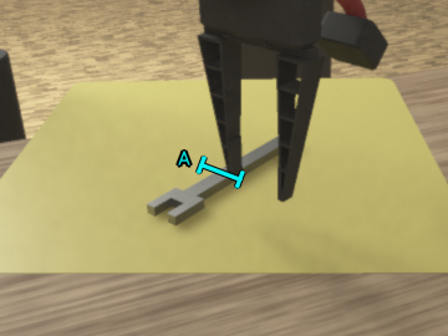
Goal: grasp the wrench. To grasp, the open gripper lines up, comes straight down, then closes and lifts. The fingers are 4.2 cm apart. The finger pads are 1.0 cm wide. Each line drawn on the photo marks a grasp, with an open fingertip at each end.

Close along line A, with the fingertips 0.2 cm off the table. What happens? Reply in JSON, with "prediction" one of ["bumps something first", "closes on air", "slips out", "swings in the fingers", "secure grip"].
{"prediction": "secure grip"}
